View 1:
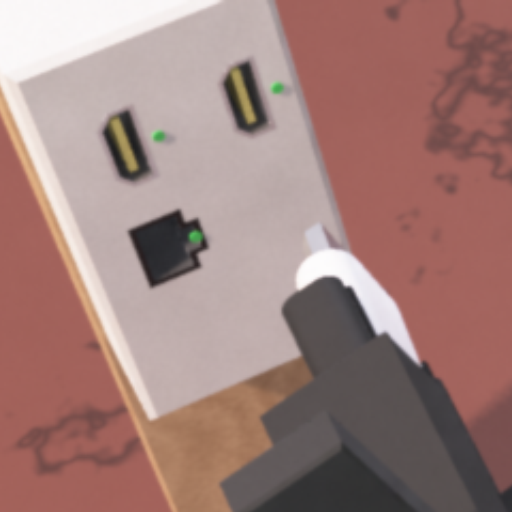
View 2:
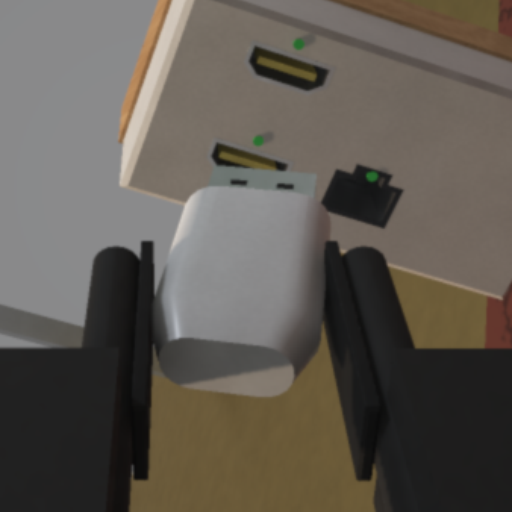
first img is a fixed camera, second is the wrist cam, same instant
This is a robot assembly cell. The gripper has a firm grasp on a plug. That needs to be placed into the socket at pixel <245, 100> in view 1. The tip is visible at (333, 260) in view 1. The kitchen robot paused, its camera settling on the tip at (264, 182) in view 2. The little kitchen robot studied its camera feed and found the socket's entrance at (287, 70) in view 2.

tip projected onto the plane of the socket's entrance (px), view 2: (240, 66)

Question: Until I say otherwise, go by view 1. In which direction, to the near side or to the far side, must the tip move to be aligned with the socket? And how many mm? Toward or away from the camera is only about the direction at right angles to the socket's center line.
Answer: 8 mm to the far side

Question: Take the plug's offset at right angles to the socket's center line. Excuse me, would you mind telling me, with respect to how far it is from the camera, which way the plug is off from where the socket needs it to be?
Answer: Too near the camera
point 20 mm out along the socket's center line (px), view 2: (301, 113)

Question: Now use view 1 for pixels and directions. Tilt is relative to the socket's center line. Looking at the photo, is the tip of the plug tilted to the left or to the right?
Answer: To the right.

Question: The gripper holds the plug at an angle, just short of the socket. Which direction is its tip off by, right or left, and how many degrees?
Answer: Right, 6 degrees
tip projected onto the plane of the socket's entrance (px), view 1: (221, 66)
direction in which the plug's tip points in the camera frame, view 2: [0.19, -0.50, 0.84]
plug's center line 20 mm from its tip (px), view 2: (246, 266)
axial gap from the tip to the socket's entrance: 46 mm

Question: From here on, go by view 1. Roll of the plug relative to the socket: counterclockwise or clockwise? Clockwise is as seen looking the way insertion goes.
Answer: counterclockwise

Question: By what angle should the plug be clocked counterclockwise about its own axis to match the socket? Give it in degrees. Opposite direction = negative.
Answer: -19
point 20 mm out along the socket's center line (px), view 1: (292, 180)

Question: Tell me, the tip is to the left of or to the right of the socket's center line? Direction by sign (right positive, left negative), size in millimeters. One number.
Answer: -1

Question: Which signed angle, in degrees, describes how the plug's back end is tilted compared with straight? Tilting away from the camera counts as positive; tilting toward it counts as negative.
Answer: -10°

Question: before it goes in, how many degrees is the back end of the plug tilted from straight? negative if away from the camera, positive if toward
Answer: +10°

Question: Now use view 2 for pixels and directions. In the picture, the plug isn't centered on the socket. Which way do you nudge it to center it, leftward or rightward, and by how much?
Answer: Rightward, 8 mm

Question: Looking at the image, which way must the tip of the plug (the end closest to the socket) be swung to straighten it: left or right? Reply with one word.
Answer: left

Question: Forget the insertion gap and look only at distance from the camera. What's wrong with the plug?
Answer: Too close to the camera.

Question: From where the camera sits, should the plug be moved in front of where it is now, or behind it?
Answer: behind
